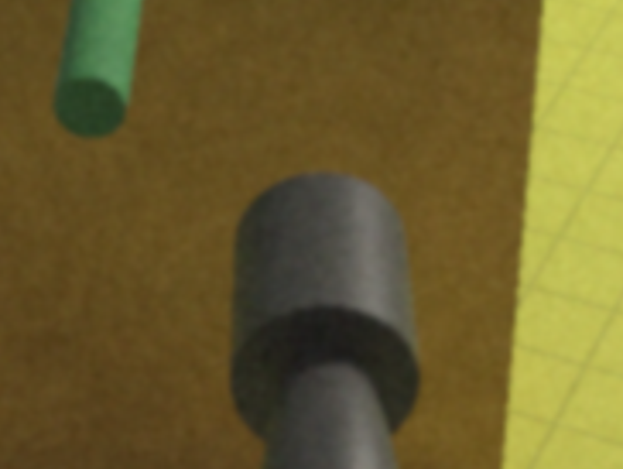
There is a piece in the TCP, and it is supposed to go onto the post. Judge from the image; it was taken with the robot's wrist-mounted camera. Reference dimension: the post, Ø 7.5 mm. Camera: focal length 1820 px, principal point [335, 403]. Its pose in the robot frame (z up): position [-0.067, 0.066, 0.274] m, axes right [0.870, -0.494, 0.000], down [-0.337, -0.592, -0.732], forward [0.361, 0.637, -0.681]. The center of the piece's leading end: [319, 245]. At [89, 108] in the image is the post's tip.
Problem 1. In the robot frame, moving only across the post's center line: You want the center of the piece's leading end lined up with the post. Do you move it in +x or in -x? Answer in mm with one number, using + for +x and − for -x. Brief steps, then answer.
Move right ≈ -23.4 mm, along [0.87, -0.48, -0.11]
Move away from the camera ≈ -2.8 mm, along [-0.09, 0.05, -0.99]
x: -23.4 × 0.87 + -2.8 × -0.09 = -20.1 mm
=> -20.1
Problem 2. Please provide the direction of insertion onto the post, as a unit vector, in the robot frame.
[0.48, 0.88, 0.00]
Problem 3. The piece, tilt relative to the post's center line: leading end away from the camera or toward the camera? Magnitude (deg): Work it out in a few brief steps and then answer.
If it were straight, the piece would be seen about 38° from end-on
It's seen about 32° from end-on
Its rear end leans 38 - 32 = 6° toward the camera, so its leading end points away from the camera
=> 6° away
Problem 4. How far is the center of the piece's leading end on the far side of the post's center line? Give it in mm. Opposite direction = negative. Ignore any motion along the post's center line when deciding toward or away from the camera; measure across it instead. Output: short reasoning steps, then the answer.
Leading end at [319, 245], post at [89, 108]
Gap along the axis ≈ 15.7 mm
Pushed straight on, it lands at [318, 150]
Its miss has a component of 23.2 px away from the camera
Scale that way ≈ 8.23 px/mm
Offset = 23.2 / 8.23 = 2.8 mm
=> 2.8
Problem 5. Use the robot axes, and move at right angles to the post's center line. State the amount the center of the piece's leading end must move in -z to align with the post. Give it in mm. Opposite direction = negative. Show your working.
Move right ≈ -23.4 mm, along [0.87, -0.48, -0.11]
Move away from the camera ≈ -2.8 mm, along [-0.09, 0.05, -0.99]
z: -23.4 × -0.11 + -2.8 × -0.99 = 5.3 mm
=> -5.3
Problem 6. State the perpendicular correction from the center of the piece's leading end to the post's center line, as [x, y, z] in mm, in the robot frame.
[-20.1, 11.1, 5.3]
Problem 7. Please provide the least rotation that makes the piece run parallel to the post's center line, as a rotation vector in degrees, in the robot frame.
[5, -3, -1]
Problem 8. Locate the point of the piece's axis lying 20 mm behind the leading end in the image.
[324, 367]
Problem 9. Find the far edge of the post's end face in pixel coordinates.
[88, 139]
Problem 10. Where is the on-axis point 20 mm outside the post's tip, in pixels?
[70, 230]
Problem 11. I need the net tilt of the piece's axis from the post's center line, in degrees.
6
